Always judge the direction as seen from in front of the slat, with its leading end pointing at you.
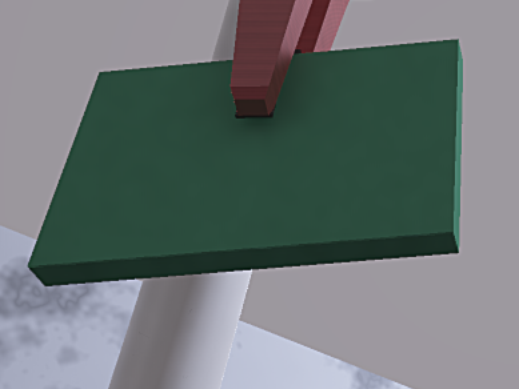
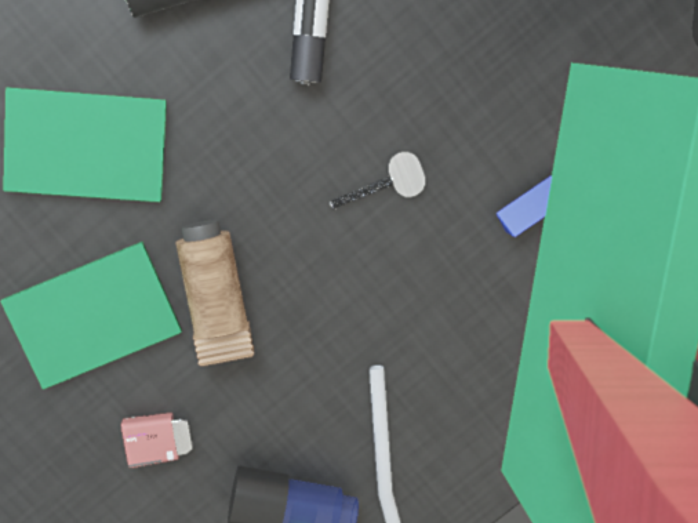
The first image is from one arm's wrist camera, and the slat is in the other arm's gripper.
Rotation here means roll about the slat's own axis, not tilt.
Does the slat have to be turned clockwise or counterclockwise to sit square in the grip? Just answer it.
clockwise
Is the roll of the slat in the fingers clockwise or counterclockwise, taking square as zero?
counterclockwise
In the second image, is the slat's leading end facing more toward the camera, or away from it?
away
